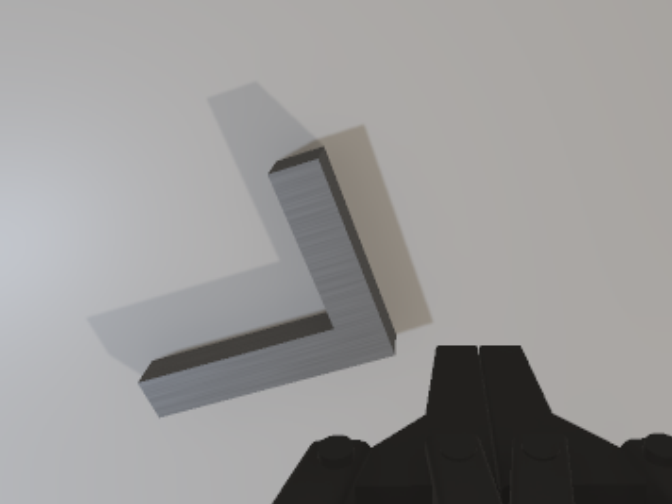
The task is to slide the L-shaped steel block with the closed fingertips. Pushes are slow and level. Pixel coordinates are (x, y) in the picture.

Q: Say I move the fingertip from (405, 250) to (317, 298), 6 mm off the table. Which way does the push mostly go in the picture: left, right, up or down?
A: left

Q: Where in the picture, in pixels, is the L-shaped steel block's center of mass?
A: (290, 315)

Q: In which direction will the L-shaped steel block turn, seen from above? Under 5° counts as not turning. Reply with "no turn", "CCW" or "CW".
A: no turn
